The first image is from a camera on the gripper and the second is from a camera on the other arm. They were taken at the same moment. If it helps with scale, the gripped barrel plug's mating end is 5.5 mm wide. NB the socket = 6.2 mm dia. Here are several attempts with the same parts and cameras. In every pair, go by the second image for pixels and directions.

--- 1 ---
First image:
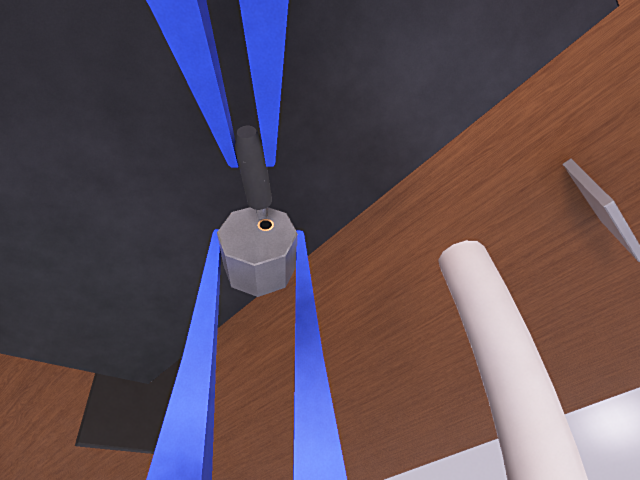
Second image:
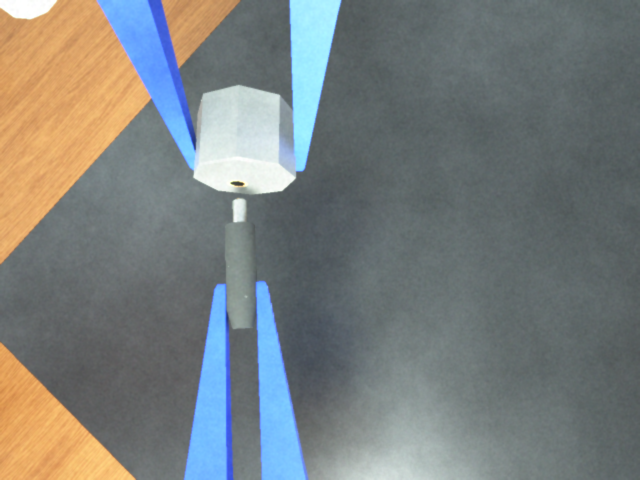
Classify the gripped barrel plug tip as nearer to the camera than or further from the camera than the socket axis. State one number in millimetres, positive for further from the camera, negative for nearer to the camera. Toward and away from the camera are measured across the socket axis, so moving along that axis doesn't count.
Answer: -0.4
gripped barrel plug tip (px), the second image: (239, 199)
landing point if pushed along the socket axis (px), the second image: (240, 183)
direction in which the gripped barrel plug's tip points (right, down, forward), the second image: [-0.08, -0.96, 0.26]

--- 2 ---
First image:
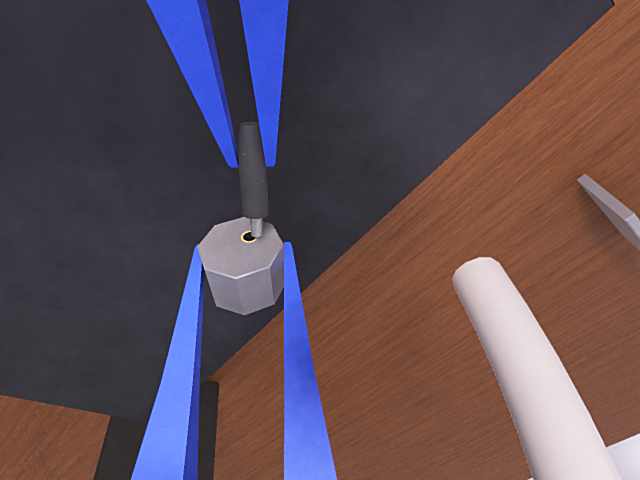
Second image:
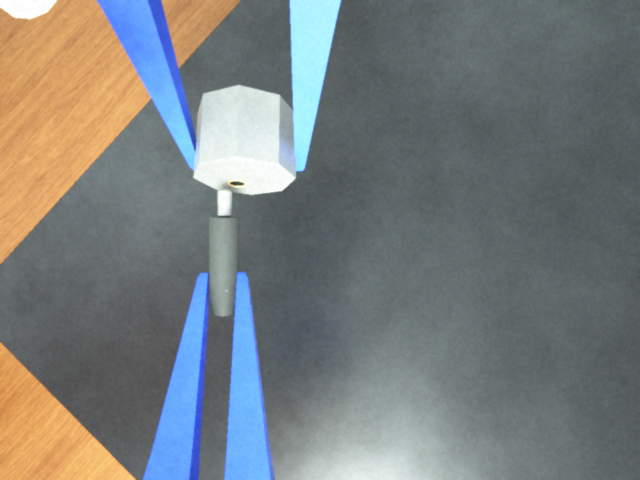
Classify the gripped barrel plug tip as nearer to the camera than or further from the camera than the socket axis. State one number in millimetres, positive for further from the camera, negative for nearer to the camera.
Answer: -2.2
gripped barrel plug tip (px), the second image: (224, 189)
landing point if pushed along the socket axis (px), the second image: (225, 180)
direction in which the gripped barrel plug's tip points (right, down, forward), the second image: [0.03, -0.99, -0.10]

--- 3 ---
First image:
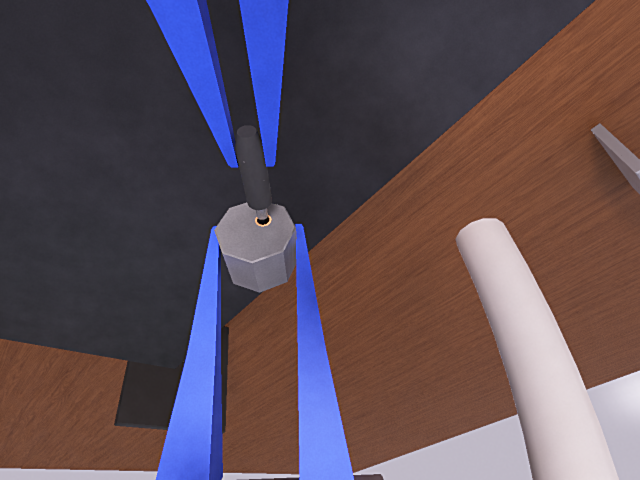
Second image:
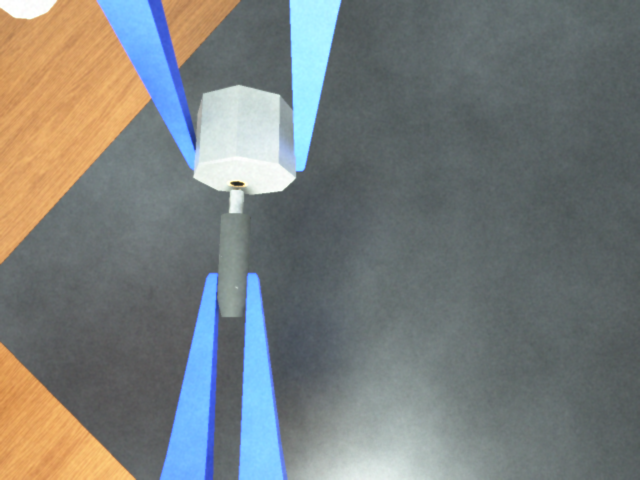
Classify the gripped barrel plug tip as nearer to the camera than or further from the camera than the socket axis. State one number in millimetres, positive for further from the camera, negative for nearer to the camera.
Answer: 0.0
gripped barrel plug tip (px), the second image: (237, 190)
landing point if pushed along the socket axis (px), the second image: (237, 183)
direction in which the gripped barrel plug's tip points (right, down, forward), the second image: [0.00, -0.98, 0.20]

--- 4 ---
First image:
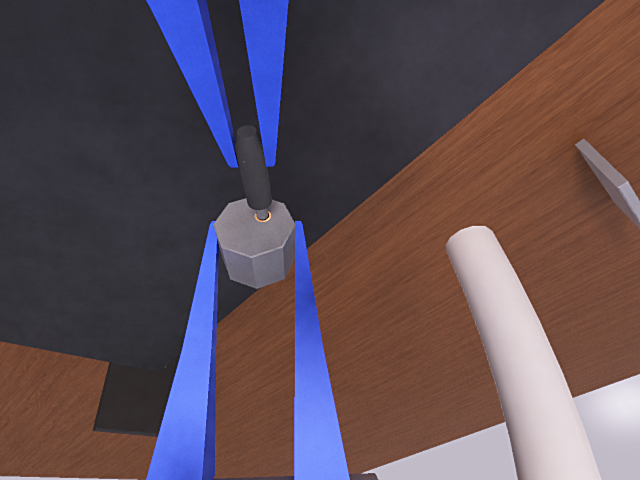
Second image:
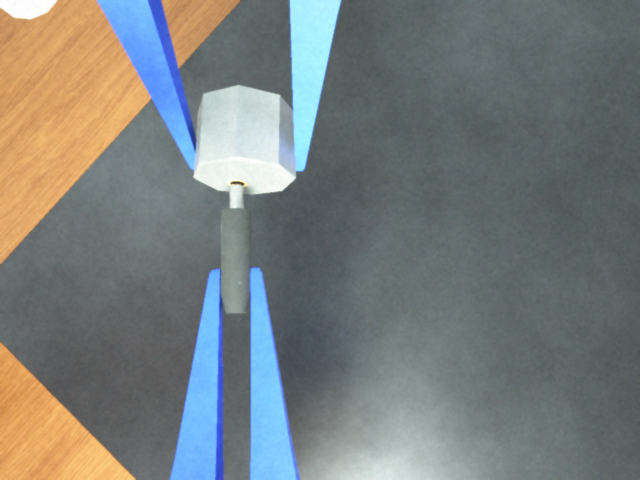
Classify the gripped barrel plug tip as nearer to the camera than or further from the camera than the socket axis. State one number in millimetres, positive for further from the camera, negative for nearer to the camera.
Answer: -1.6
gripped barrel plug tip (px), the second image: (236, 185)
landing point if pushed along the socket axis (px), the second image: (236, 182)
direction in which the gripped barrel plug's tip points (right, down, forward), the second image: [-0.05, -0.98, 0.21]

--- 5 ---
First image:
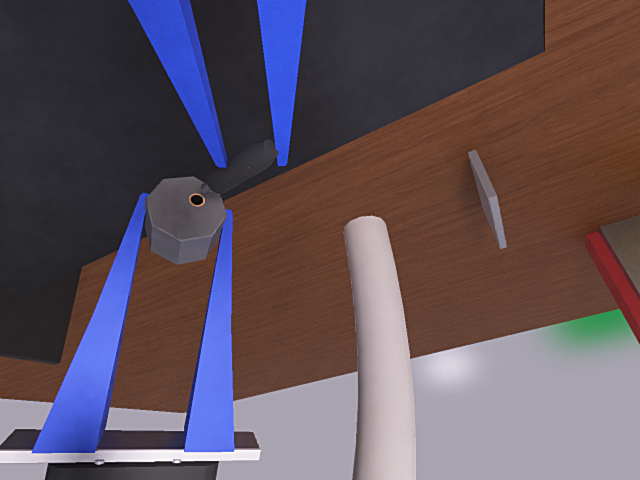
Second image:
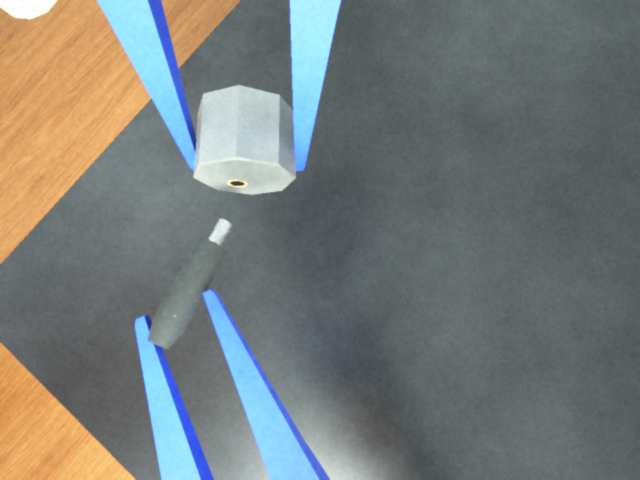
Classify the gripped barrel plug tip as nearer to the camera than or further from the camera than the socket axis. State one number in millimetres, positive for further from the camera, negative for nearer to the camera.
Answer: -3.6
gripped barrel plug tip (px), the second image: (227, 220)
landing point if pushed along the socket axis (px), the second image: (228, 179)
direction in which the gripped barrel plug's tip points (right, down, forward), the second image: [0.39, -0.86, 0.33]
